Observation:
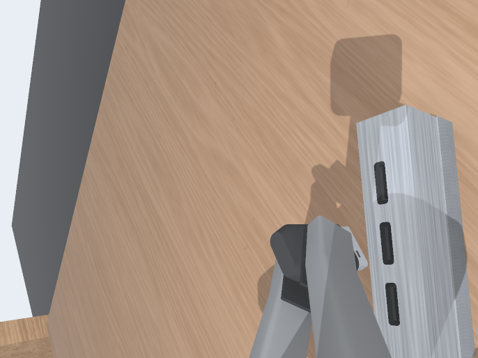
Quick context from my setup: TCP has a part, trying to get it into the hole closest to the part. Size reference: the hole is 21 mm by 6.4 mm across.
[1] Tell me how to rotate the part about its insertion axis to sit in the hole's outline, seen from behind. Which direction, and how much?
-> Clockwise, 27 degrees
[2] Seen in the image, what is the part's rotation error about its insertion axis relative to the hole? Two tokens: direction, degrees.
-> anticlockwise 27
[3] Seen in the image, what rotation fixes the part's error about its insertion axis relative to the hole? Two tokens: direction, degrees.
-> clockwise 27
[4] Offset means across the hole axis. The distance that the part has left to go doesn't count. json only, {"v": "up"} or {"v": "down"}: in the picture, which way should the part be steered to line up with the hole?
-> {"v": "up"}
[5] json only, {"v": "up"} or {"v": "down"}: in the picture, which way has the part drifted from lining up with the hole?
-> {"v": "down"}
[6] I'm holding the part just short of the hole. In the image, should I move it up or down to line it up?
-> up
